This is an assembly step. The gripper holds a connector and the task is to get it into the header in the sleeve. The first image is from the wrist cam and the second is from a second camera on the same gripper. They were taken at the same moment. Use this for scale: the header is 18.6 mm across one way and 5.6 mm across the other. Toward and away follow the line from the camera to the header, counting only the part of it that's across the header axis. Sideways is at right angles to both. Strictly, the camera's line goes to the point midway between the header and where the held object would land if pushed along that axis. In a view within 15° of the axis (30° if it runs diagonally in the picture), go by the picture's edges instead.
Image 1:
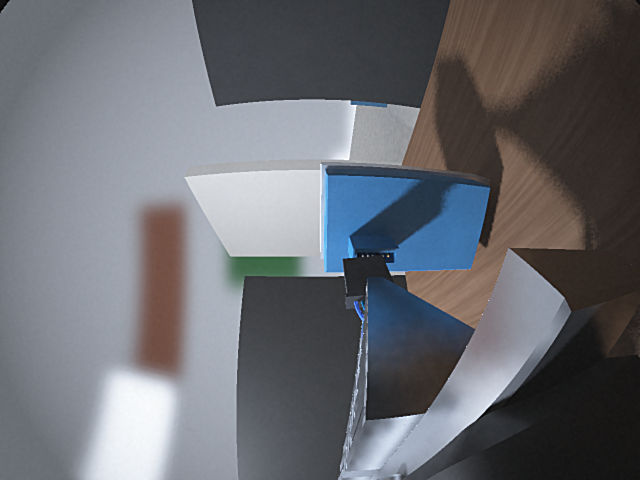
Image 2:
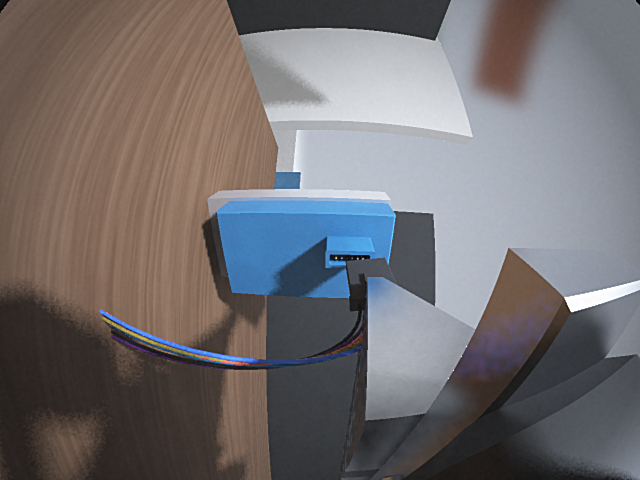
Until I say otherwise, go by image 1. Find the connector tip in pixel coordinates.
(362, 261)

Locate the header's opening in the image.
(376, 257)

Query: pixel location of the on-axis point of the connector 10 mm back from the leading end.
(366, 273)

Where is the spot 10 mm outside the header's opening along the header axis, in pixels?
(381, 268)

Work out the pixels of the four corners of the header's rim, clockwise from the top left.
(357, 252), (396, 252), (394, 262), (356, 263)

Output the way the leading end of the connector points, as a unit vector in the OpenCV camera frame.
[0.00, -0.45, 0.89]

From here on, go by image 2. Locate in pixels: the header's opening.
(349, 260)

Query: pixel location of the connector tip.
(365, 263)

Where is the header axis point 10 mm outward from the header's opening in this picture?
(351, 271)

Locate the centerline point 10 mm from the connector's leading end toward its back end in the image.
(369, 275)

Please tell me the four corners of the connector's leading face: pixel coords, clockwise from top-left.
(345, 260), (385, 257), (385, 266), (346, 270)

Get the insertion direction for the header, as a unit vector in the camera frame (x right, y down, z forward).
[0.04, -0.47, 0.88]

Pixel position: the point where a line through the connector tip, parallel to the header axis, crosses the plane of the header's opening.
(364, 260)

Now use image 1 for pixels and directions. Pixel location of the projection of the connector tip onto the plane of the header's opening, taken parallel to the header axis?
(361, 258)

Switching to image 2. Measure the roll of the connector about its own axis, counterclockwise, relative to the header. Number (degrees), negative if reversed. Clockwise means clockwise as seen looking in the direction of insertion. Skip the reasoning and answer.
6

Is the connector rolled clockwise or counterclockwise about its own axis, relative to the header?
Counterclockwise

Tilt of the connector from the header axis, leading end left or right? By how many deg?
2° left

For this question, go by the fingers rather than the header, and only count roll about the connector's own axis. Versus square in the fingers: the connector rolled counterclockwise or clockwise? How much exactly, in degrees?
6° counterclockwise
